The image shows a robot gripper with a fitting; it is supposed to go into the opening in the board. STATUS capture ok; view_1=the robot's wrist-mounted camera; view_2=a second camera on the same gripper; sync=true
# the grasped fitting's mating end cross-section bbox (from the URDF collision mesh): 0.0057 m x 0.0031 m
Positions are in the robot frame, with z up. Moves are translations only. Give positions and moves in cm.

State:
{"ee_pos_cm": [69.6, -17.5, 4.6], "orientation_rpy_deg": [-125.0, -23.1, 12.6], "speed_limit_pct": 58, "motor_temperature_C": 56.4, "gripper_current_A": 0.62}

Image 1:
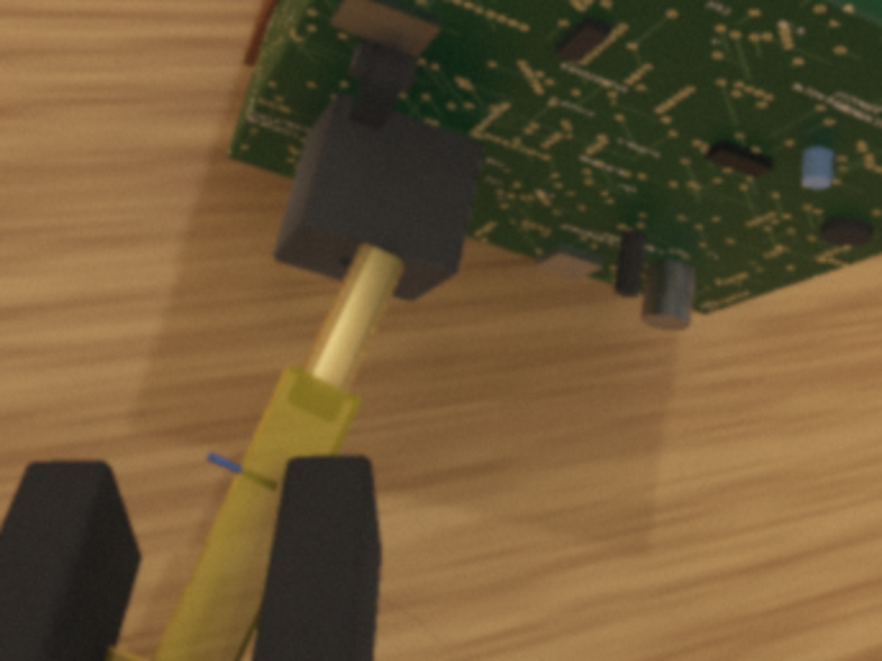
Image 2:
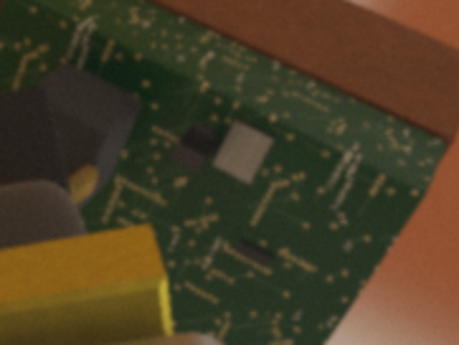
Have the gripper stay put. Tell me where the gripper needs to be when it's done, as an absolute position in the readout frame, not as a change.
[69.6, -17.5, 4.6]
